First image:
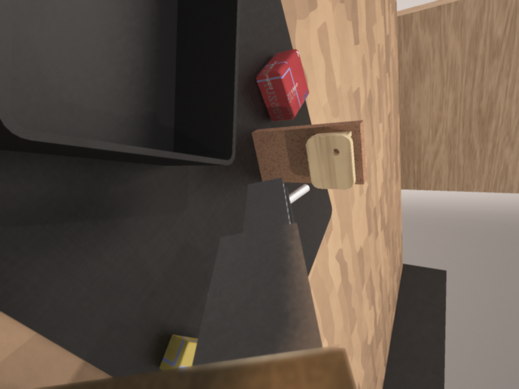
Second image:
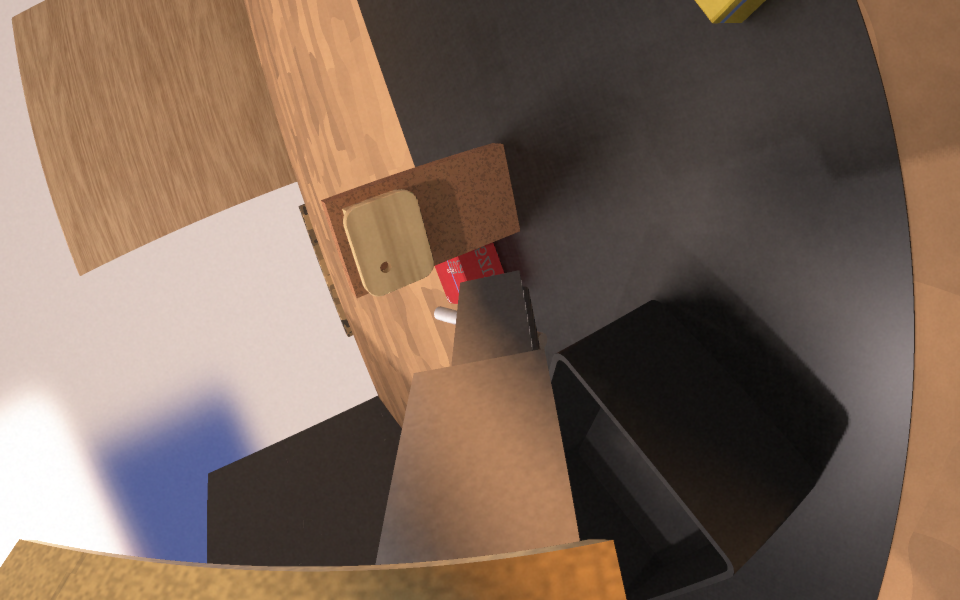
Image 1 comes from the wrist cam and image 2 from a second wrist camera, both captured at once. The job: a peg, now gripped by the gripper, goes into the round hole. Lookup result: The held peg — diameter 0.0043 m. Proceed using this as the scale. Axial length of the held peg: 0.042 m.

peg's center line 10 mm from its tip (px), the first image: x=294, y=196
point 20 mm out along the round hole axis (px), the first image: x=326, y=163
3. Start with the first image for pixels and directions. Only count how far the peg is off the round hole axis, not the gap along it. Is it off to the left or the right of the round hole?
right
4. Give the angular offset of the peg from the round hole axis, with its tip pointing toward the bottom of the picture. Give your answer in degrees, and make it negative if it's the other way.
-5.7
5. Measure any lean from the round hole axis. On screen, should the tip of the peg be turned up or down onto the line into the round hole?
down
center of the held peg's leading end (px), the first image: x=306, y=187
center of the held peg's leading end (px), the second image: x=439, y=312
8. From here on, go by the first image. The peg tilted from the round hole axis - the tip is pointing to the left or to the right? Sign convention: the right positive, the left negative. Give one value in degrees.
+15.7
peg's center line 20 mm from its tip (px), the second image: x=483, y=325
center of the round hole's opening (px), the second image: x=385, y=267
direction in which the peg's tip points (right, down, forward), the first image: [0.71, -0.45, 0.55]
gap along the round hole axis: 56.0 mm
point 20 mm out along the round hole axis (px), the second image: x=402, y=280
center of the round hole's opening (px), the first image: x=335, y=152
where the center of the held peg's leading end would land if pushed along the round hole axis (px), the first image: x=336, y=152
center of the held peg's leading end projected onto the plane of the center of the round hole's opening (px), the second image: x=384, y=268
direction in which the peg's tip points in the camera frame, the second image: [-0.70, -0.16, 0.70]
